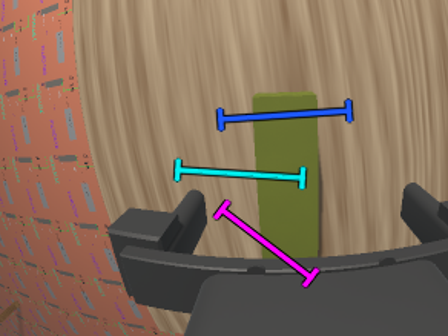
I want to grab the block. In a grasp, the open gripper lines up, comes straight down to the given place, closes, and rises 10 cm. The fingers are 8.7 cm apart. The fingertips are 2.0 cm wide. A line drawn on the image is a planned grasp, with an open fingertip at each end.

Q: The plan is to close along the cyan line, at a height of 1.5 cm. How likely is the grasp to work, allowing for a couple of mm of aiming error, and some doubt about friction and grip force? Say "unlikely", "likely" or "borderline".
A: unlikely
